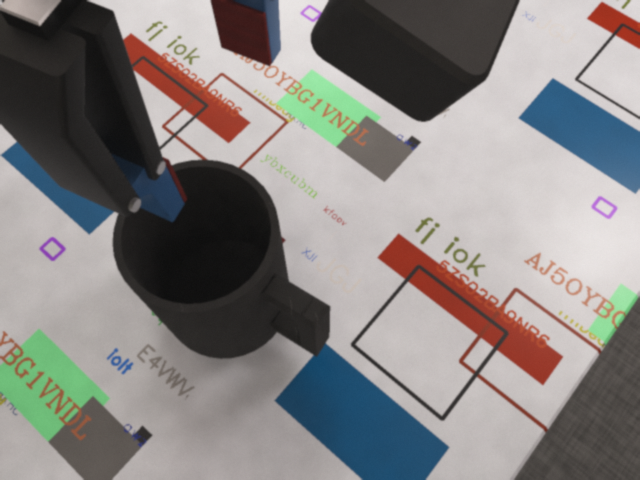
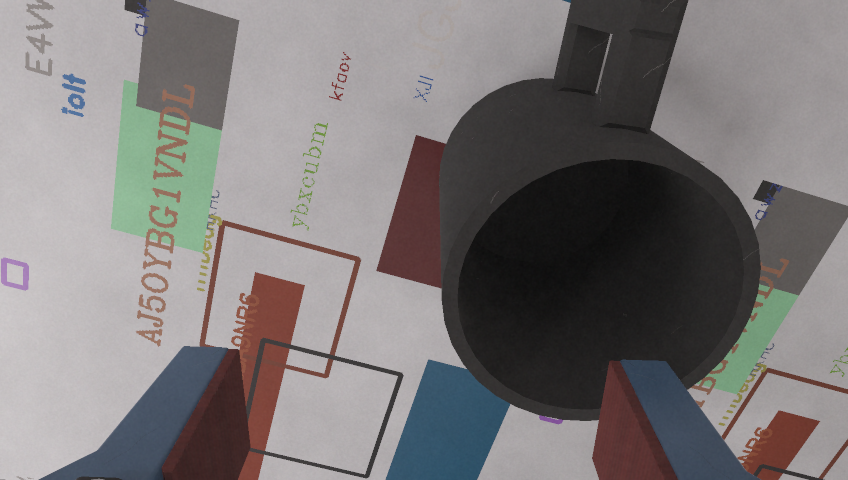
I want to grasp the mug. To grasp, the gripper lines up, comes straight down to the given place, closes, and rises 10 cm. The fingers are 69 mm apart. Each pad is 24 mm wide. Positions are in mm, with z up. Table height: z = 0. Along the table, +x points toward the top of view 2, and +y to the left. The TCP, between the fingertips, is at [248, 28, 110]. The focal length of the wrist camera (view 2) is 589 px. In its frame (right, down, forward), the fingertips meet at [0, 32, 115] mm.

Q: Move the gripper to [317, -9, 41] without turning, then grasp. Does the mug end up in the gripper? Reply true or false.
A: true
